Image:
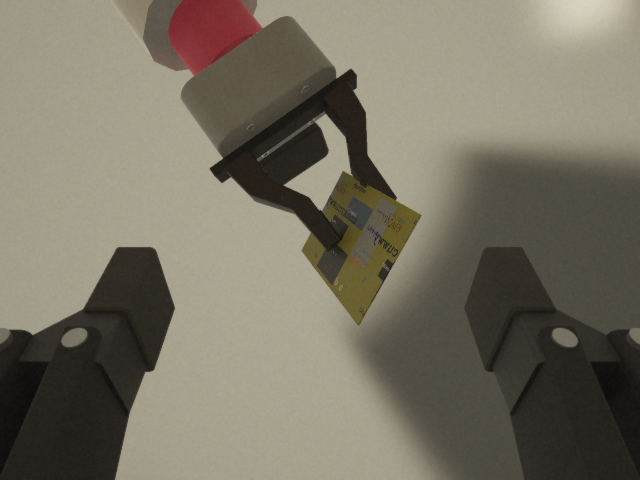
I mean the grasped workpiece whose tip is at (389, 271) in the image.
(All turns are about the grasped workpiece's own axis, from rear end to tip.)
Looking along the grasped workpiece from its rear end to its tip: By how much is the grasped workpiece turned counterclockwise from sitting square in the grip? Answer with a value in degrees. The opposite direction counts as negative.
-29.2
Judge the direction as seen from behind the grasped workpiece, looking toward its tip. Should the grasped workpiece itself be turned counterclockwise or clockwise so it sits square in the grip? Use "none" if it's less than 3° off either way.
counterclockwise
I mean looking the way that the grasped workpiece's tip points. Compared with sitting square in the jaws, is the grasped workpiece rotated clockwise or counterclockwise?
clockwise
